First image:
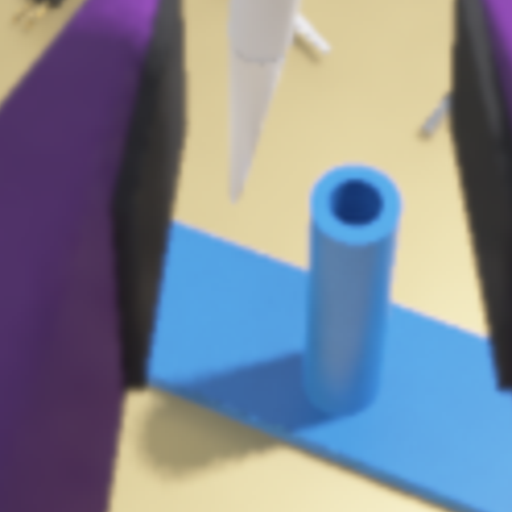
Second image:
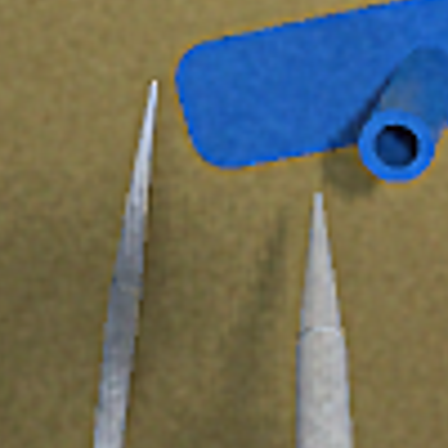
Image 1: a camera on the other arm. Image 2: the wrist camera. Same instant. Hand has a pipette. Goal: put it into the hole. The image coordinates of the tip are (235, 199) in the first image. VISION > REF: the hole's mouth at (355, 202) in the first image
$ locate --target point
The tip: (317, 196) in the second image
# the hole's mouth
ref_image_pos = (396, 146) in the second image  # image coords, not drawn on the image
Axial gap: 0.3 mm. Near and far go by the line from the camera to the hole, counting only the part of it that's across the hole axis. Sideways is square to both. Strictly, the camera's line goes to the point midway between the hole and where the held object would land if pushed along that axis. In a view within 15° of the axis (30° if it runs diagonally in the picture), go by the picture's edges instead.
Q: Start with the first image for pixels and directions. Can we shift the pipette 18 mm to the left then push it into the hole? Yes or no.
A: No. That move goes the wrong way. Swing the pipette's rear end 5 degrees to the left and 13 degrees away from the viewer, pivoting on its tip. Shift the pipette 18 mm to the right. Then slide it straight in.
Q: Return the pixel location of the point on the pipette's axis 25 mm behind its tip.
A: (246, 125)
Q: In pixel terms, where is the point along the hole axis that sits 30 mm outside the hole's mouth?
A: (366, 67)
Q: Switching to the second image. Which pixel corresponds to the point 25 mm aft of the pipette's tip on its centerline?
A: (319, 265)
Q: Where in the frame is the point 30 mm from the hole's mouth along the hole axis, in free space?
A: (369, 202)
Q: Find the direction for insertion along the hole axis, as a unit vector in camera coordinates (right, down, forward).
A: [0.07, -0.38, 0.92]
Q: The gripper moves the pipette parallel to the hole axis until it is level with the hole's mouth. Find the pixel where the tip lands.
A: (318, 196)
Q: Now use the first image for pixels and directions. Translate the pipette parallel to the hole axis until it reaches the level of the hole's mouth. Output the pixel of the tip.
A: (235, 200)
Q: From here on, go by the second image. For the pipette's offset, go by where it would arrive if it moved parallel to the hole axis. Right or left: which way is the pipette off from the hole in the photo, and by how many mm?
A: Left, 8 mm
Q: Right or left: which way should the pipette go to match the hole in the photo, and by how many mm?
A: Right, 8 mm
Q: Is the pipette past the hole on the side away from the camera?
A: Yes
